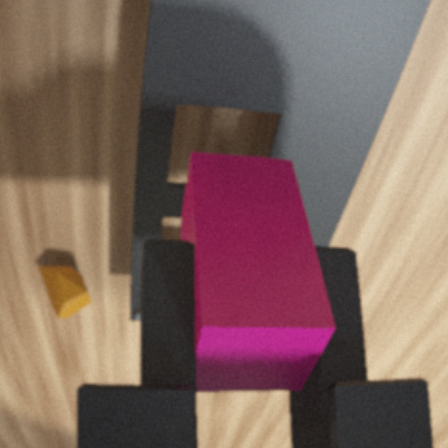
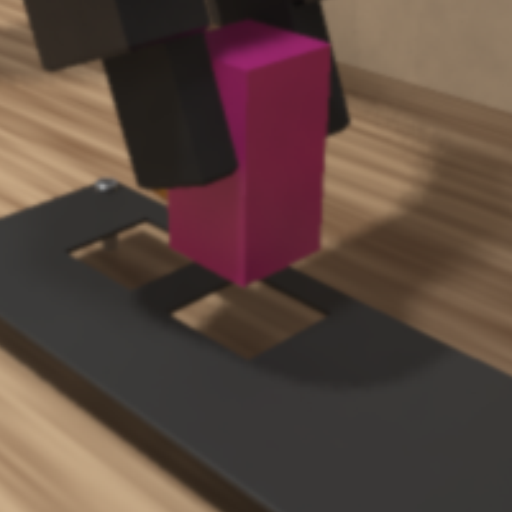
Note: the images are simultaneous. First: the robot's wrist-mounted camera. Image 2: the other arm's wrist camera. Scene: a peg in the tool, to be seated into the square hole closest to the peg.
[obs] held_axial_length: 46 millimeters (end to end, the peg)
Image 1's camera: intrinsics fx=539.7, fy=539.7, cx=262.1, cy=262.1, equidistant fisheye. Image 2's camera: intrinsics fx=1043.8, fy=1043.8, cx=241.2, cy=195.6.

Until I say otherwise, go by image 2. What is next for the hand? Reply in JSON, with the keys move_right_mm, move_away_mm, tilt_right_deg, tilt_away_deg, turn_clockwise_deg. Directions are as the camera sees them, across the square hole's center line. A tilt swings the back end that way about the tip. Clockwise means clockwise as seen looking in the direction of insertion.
{"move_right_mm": 1.0, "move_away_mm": 1.0, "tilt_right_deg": 0, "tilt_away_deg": 0, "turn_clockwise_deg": 0}

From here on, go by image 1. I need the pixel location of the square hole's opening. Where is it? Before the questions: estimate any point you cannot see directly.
[222, 150]

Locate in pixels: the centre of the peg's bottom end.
[233, 193]

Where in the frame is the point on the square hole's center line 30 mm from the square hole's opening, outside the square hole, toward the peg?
[232, 233]

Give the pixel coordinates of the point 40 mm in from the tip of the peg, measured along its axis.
[253, 335]

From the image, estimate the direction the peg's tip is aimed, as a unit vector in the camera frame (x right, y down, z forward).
[-0.13, -0.76, 0.64]

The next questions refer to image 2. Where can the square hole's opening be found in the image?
[248, 312]

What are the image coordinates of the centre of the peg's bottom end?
[244, 248]

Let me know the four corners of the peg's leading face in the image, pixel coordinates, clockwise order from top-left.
[169, 247], [245, 214], [320, 249], [243, 287]

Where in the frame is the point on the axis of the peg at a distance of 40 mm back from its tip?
[247, 72]

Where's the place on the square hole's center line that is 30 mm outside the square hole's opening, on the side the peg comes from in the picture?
[249, 191]

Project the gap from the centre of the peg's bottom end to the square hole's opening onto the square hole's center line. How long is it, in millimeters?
16.8 mm

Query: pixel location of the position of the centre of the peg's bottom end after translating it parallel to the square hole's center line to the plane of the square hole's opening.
[244, 314]

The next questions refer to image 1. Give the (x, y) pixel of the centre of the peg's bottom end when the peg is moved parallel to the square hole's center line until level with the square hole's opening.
[227, 150]

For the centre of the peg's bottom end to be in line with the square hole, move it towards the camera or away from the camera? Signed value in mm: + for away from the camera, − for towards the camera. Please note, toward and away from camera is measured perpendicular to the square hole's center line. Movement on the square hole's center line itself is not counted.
-0.3
